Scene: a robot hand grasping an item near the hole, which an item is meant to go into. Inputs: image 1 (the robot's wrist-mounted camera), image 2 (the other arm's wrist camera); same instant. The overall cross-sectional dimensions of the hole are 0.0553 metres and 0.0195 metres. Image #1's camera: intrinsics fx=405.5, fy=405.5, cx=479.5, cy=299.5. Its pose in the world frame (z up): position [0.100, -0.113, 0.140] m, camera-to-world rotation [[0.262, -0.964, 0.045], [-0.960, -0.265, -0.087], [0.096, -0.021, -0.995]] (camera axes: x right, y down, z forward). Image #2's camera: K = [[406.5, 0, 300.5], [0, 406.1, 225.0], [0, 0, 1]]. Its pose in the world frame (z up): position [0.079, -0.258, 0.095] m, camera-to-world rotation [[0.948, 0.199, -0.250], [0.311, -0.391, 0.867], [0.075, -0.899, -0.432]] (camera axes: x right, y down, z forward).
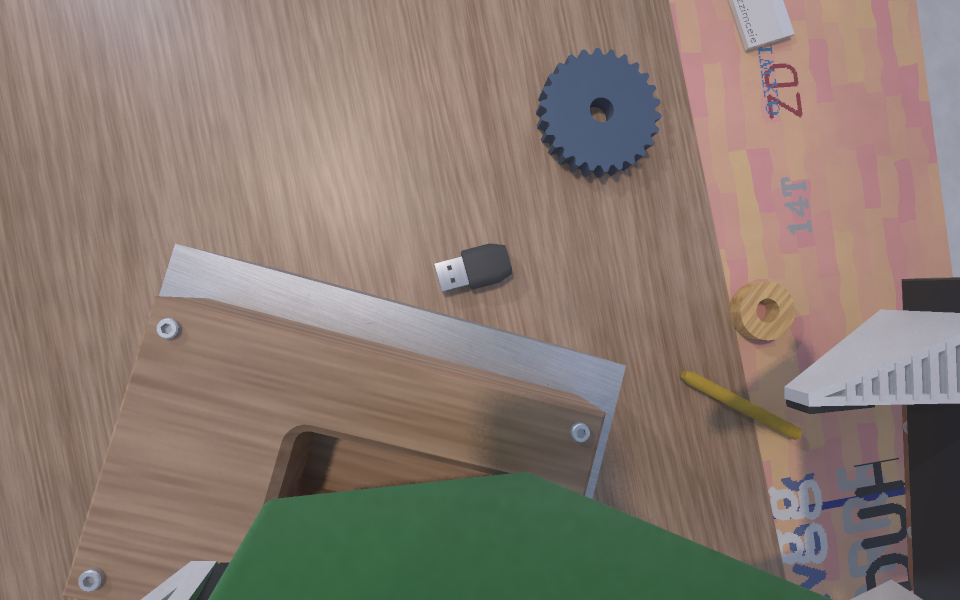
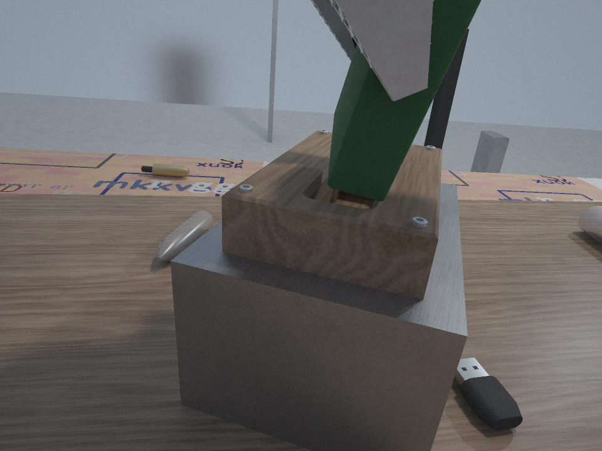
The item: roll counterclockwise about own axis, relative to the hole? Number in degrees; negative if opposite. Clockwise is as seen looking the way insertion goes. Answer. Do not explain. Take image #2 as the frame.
14
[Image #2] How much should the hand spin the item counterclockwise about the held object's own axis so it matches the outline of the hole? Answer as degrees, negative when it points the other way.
-14
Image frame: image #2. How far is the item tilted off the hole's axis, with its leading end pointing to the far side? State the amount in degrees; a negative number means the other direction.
13
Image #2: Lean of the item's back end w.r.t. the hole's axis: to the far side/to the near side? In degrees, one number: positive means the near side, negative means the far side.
13
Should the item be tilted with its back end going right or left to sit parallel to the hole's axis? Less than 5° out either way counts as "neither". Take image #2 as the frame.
Left
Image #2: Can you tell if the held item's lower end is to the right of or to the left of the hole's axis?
Left
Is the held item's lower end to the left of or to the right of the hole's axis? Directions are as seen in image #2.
Left
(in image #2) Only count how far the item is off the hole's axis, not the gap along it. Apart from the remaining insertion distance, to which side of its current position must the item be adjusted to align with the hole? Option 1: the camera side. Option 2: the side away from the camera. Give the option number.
2
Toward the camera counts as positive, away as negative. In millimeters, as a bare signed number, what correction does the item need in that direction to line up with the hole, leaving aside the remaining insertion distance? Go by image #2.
-1.4
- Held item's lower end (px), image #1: (412, 533)
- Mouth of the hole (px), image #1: (409, 505)
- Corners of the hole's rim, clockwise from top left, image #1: (294, 431), (541, 489), (518, 576), (268, 522)
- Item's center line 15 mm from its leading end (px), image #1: (429, 564)
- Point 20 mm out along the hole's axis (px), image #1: (399, 562)
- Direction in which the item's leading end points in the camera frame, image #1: [-0.34, 0.20, 0.92]
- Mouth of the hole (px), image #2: (355, 175)
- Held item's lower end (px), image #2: (356, 150)
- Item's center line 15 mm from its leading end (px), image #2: (371, 111)
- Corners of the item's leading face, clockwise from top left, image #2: (334, 111), (377, 123), (385, 203), (326, 187)
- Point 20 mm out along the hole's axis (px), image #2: (363, 119)
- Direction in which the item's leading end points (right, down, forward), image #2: [-0.24, 0.73, 0.64]
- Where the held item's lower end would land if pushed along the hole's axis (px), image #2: (352, 176)
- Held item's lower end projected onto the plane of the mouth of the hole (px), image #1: (415, 510)
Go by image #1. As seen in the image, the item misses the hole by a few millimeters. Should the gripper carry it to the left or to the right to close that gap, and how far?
To the left, 1.5 mm
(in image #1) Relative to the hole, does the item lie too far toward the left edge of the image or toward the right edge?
It lies too far toward the right edge.
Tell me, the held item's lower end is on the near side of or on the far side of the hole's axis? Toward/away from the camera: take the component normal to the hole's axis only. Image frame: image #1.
Far side
